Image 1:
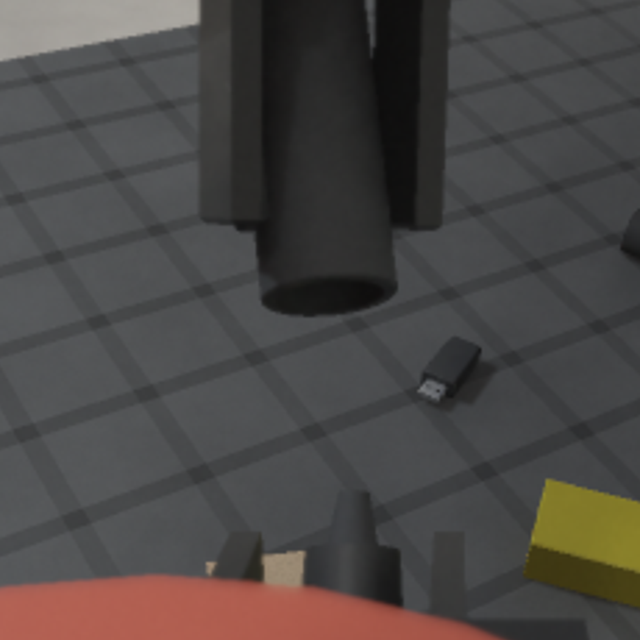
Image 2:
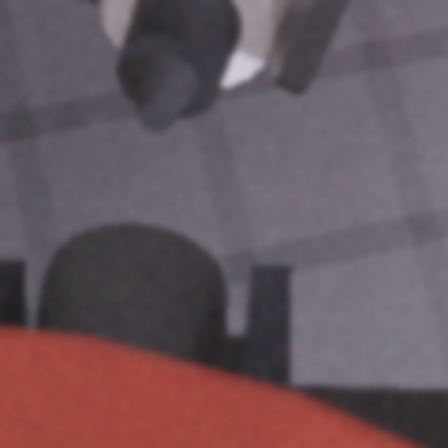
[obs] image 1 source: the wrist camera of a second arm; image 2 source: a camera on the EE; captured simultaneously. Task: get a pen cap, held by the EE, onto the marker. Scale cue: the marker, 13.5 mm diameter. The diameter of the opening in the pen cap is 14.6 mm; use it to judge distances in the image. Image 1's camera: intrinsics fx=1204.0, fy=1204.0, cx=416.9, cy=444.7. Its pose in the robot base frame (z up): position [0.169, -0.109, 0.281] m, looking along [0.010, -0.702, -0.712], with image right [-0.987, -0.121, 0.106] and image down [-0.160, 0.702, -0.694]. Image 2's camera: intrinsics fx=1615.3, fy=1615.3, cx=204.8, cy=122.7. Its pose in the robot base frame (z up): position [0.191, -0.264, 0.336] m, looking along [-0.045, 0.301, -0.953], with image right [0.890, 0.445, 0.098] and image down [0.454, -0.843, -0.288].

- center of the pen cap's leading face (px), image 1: (329, 297)
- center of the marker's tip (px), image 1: (353, 493)
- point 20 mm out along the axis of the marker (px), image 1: (356, 344)
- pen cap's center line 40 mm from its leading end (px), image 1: (301, 17)
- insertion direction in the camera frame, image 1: [-0.01, 0.98, -0.22]
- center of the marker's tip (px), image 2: (154, 118)
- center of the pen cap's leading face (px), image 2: (136, 289)
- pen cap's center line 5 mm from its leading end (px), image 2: (131, 326)
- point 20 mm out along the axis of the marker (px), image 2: (112, 243)
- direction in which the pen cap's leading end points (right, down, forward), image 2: [0.06, -0.63, 0.78]
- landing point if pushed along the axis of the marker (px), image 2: (188, 122)
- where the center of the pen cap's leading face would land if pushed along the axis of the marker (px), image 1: (325, 490)
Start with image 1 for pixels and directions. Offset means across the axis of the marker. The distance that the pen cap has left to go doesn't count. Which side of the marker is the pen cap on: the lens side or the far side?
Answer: the lens side
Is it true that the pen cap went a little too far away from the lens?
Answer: No
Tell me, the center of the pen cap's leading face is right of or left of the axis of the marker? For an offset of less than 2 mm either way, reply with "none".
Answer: left
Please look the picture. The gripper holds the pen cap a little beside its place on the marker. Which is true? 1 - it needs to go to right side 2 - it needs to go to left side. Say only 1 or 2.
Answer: 1
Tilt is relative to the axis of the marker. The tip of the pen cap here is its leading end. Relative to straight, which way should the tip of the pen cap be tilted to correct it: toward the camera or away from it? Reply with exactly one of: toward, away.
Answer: toward
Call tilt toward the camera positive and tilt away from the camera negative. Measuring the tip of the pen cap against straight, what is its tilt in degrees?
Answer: -3°
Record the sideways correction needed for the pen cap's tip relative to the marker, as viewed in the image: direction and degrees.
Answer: Left, 7°
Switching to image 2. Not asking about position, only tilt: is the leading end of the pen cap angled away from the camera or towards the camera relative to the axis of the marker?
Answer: away
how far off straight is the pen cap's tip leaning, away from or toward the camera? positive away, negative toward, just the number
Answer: +3°
